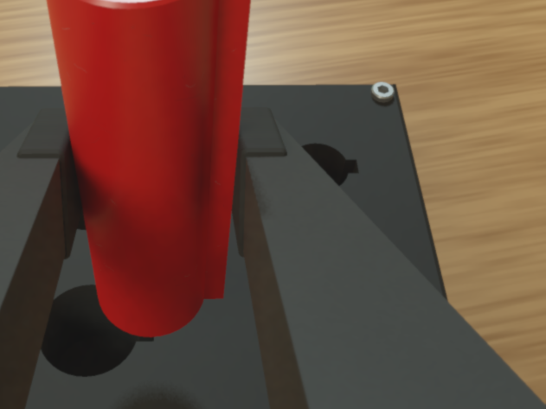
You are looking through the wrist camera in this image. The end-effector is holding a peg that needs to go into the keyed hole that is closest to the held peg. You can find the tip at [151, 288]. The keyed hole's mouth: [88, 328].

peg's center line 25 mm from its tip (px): [147, 222]
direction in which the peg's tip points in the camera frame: [-0.02, 0.61, 0.80]
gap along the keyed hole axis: 22.2 mm
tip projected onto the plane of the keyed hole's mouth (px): [154, 334]
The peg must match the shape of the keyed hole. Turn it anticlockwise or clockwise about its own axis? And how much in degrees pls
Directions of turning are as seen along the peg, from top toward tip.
0°
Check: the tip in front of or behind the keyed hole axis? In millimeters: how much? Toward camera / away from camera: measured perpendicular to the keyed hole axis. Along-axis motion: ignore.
4.1 mm in front
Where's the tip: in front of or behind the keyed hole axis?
in front
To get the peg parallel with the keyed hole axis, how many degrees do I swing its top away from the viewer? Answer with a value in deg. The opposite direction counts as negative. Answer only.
0
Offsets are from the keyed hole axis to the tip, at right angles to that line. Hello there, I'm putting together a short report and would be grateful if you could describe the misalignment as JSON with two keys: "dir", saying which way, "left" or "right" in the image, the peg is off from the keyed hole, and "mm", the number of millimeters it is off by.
{"dir": "right", "mm": 15.0}
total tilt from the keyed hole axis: 0°
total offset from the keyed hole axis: 15.5 mm
